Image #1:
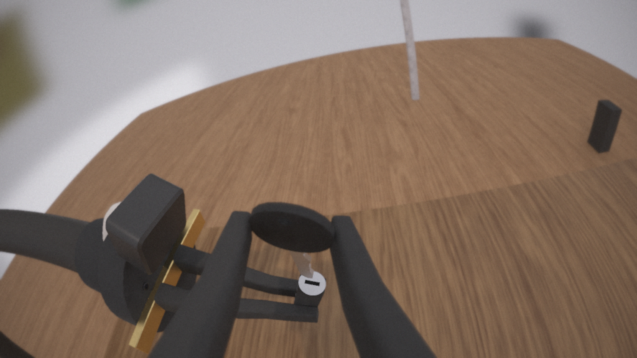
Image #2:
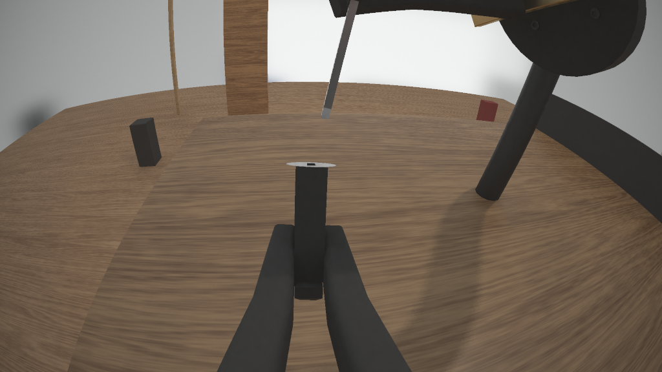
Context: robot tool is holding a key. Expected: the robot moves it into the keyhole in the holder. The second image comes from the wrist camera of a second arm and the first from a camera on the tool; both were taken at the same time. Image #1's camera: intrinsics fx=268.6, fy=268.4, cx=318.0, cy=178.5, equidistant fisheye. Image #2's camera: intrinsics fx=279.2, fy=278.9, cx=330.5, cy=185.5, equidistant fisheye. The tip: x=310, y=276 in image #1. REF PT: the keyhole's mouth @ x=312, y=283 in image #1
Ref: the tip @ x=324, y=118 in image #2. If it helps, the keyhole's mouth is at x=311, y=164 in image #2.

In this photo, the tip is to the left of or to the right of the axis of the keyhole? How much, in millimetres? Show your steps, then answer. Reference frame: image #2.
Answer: Tip at x=324, y=118, keyhole at x=311, y=164
Gap along the axis ≈ 12.0 mm
Pushed straight in, it lands at x=322, y=165
Its miss has a component of 11.3 px to the right
Scale that way ≈ 3.9 px/mm
Offset = 11.3 / 3.9 = 2.9 mm
Answer: right, 2.9 mm
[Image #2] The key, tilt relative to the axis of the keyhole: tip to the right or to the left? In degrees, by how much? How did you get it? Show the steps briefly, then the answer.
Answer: Tip at x=324, y=118
20 mm back along its center line: x=343, y=40
If it were straight, that would be at x=328, y=42
The difference has a component of 14.6 px to the right
At about 4.02 px/mm, that's 14.6 / 4.02 = 3.6 mm
Its back end leans asin(3.6 / 20) = 10° that way, so its tip points to the left
Answer: left, 10°
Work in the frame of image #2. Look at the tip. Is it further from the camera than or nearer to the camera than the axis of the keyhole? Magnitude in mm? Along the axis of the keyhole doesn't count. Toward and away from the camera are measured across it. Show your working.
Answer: Image #2: tip at x=324, y=118, keyhole at x=311, y=164
Image #1: tip at x=310, y=276, keyhole at x=312, y=283
Let g be the gap along the axis, d the offset away from image #2's camera, and s the offset to the right in image #2
s ≈ 2.9 mm
In image #2 it looks 11.8 mm out along the axis: 1.0 g + 0.09 d = 11.8
In image #1 it looks -1.7 mm across the axis (right is positive): 1.0 d + 0.09 s = -1.7
Solving: g = 12.0 mm, d = -2.0 mm
Answer: nearer, 2.0 mm
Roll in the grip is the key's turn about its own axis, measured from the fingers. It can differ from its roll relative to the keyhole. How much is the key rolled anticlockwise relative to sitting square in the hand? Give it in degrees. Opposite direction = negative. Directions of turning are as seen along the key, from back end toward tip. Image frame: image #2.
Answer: -12
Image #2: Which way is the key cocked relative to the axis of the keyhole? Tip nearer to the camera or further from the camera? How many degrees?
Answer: further, 13°
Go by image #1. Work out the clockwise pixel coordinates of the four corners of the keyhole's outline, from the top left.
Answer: x=305, y=279, x=320, y=282, x=319, y=286, x=304, y=283
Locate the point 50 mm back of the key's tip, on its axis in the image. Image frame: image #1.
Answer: x=285, y=216
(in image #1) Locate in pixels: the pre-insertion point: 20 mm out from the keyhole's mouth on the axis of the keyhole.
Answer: x=318, y=262
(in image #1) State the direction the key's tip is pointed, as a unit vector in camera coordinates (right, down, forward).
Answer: [0.11, 0.63, 0.77]
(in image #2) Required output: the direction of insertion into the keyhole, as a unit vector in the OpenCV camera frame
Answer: [-0.04, 0.99, 0.16]
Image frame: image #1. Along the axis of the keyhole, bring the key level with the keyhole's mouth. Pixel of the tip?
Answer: x=307, y=287
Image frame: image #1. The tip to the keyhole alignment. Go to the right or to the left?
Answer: right
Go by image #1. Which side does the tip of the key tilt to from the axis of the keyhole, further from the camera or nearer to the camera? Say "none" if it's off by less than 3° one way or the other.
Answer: further
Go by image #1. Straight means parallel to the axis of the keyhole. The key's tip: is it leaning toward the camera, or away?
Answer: away
